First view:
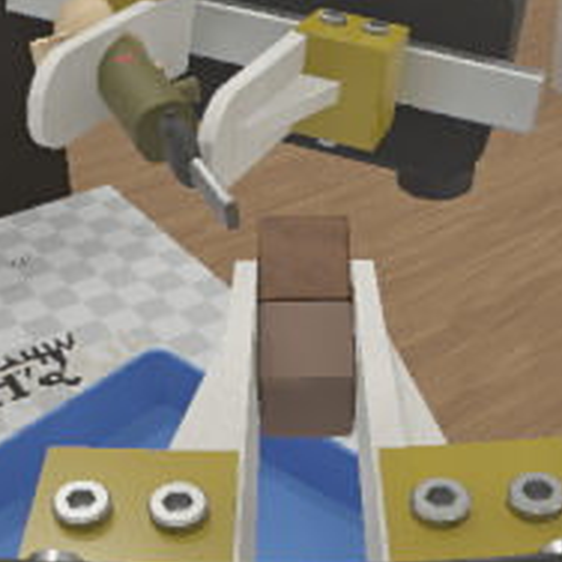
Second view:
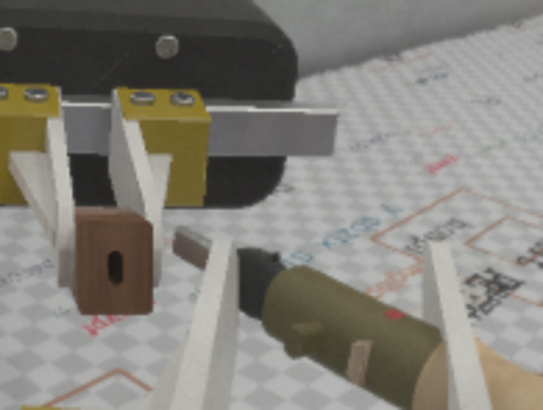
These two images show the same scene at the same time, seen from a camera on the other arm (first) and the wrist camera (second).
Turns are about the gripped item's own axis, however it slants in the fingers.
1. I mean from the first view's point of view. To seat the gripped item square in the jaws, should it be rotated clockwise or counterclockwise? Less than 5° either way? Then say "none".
clockwise
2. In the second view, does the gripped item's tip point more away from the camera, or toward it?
away
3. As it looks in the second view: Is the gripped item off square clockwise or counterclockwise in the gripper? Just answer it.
clockwise
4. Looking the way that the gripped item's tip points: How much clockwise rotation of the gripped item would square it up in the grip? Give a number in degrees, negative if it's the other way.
-13.0
